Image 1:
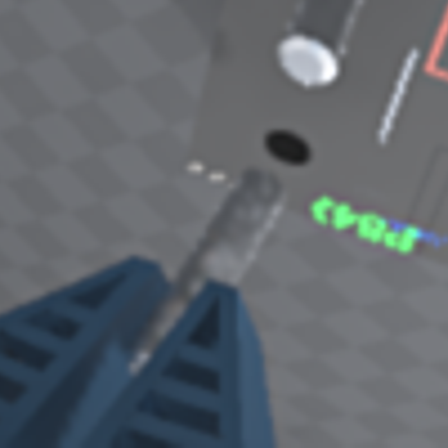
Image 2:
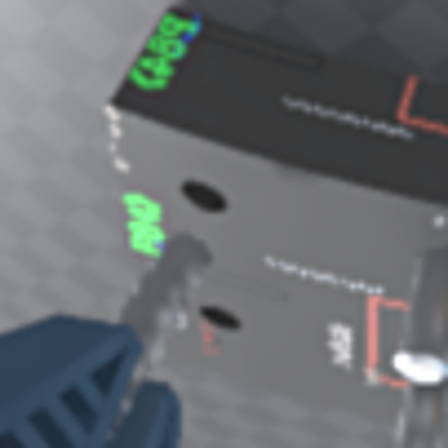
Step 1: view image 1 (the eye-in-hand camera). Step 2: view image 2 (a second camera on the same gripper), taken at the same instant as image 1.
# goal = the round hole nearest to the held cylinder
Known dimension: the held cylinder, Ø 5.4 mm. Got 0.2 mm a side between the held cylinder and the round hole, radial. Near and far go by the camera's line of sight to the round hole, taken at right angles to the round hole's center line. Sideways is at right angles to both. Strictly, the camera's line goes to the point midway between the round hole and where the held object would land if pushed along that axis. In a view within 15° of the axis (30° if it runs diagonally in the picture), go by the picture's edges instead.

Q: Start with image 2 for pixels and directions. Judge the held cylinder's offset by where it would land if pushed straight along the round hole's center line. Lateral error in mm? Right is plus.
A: 1.0 mm

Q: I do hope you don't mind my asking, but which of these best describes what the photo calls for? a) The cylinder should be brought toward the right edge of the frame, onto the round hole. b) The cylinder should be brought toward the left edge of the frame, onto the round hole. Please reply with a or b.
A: b

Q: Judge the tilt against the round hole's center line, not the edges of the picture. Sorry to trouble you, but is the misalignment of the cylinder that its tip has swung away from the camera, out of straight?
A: Yes

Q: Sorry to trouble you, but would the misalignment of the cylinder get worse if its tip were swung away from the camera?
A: Yes

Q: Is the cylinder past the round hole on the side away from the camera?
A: No

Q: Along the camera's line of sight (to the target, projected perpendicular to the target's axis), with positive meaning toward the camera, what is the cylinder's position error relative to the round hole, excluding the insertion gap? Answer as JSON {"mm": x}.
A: {"mm": 1.1}

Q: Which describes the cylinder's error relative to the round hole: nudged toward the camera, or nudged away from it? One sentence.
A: It's nudged toward the camera.

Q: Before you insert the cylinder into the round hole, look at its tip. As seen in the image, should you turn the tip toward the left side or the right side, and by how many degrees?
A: The left side, 5.1 degrees

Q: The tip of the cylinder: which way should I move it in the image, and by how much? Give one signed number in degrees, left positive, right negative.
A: 5.1°
